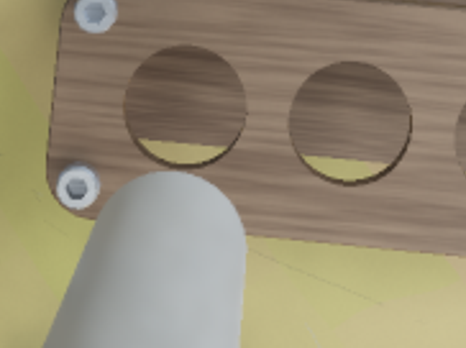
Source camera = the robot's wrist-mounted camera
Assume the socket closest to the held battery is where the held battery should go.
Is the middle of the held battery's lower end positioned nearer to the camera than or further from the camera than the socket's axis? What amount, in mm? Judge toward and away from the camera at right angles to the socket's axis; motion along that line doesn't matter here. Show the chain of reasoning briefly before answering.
Tip at x=168, y=248, socket at x=185, y=107
Gap along the axis ≈ 32.4 mm
Pushed straight in, it lands at x=195, y=140
Its miss has a component of 28.8 px further from the camera
Scale that way ≈ 6.69 px/mm
Offset = 28.8 / 6.69 = 4.3 mm
So: further, 4.3 mm
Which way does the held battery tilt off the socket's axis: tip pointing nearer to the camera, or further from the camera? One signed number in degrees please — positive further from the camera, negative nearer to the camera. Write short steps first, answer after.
Tip at x=168, y=248
10 mm back along its center line: x=157, y=296
If it were straight, that would be at x=157, y=296
The difference has a component of 0.0 px nearer to the camera
At about 9.58 px/mm, that's 0.0 / 9.58 = 0.0 mm
Its back end leans asin(0.0 / 10) = 0° that way
So: 0
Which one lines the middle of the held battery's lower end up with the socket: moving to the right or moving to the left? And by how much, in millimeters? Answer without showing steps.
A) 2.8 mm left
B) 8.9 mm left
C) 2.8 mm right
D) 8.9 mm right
A
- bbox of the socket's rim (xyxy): [123, 45, 246, 170]
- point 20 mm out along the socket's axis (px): x=168, y=162
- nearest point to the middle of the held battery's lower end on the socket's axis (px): x=155, y=206
